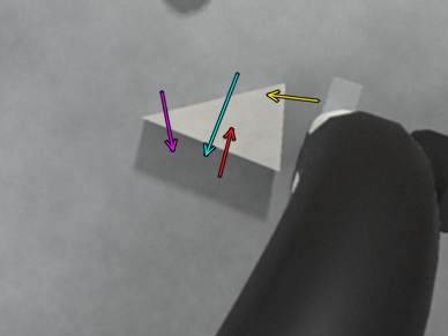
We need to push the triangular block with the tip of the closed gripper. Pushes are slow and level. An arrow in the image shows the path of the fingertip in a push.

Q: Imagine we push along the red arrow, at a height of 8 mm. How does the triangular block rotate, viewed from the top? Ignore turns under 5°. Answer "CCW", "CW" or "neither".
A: neither
